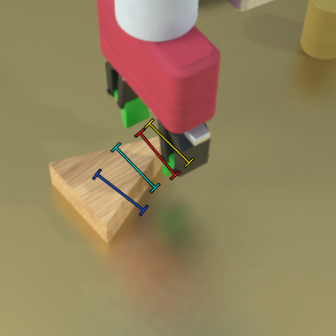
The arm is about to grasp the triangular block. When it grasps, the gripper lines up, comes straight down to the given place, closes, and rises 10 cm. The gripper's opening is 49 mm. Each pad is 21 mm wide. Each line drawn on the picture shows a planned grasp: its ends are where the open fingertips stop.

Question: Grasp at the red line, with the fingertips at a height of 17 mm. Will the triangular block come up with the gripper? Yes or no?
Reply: Yes
